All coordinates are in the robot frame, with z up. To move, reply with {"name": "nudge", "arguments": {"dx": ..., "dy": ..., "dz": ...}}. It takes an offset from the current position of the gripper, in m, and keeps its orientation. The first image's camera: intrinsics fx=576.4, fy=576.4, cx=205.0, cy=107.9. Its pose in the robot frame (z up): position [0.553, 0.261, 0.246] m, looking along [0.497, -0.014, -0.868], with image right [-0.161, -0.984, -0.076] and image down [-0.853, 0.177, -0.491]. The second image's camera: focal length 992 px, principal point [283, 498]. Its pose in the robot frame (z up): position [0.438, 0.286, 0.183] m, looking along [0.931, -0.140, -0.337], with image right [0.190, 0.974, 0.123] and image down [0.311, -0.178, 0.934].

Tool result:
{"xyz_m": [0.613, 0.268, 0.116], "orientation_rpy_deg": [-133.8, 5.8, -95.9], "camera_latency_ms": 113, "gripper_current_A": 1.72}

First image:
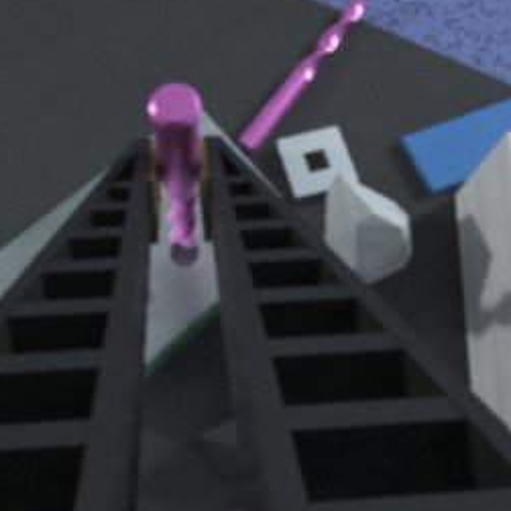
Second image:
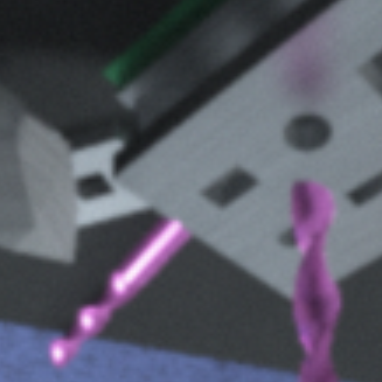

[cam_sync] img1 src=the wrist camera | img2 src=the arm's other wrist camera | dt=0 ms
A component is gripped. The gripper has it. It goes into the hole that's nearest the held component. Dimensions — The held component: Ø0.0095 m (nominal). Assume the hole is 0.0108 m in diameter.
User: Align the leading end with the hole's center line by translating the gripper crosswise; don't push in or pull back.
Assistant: {"name": "nudge", "arguments": {"dx": -0.002, "dy": 0.000, "dz": 0.000}}

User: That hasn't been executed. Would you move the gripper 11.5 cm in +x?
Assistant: {"name": "nudge", "arguments": {"dx": 0.115, "dy": 0.000, "dz": 0.000}}

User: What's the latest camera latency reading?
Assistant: 113 ms
